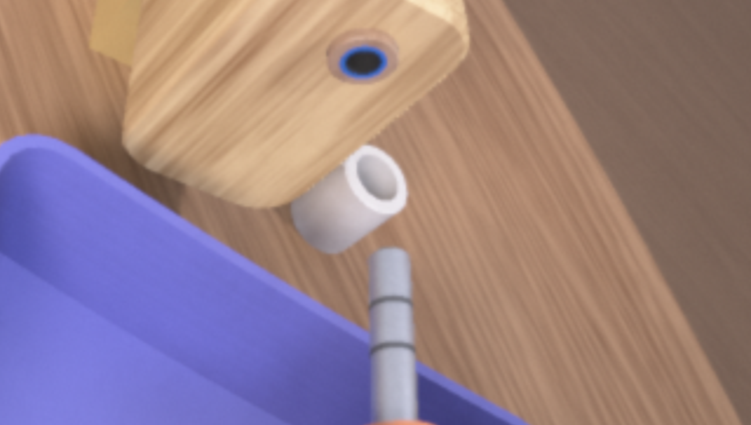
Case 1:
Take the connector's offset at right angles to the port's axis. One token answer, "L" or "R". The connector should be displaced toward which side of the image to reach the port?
L
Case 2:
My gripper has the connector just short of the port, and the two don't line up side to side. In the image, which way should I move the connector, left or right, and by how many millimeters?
Left, 2.1 mm
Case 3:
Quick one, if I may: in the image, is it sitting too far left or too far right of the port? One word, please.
right
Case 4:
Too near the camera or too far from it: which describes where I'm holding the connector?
Too near the camera.
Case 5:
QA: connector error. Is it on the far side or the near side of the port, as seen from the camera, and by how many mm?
Near side, 1.9 mm
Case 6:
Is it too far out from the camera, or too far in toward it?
Too far in toward the camera, 1.9 mm.
